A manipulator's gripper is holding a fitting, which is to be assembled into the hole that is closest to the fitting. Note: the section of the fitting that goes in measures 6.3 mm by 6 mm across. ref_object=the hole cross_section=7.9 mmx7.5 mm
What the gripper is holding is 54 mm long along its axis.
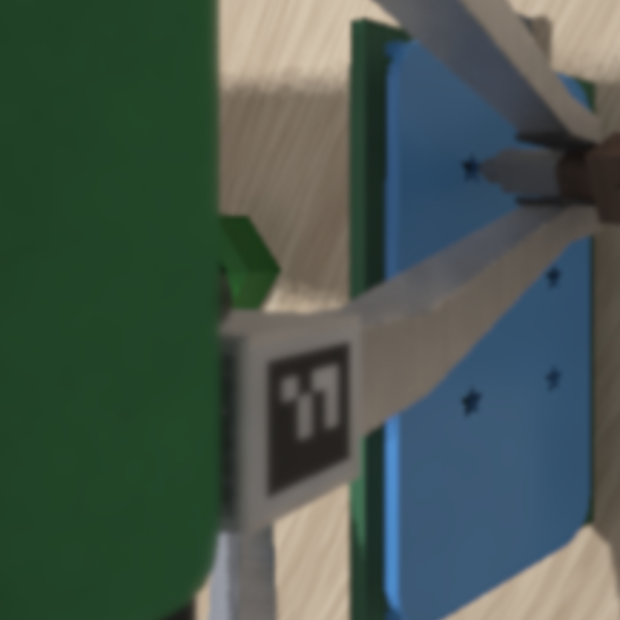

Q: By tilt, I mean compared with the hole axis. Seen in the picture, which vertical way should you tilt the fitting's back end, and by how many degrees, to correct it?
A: Up, 4.9°
